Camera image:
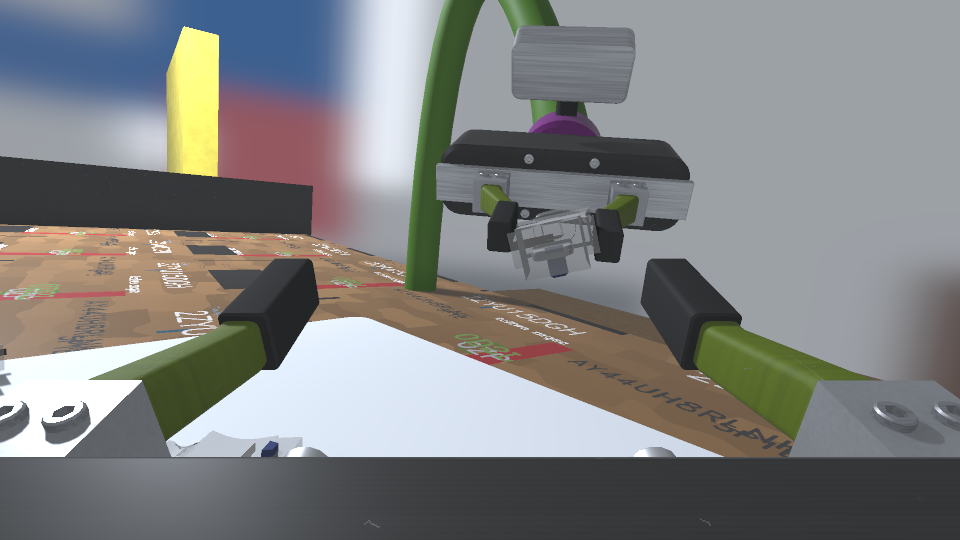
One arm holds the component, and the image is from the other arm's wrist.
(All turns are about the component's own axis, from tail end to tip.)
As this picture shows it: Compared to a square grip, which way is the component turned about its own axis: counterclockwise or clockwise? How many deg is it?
Counterclockwise, 17.5 deg

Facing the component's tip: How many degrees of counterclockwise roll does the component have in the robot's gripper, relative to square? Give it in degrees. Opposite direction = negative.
17.5

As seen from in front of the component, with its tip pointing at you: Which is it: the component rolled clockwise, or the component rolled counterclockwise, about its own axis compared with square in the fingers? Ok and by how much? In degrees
Counterclockwise, 17.5 deg

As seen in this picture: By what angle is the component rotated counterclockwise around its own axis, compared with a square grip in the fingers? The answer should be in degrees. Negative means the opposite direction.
17.5
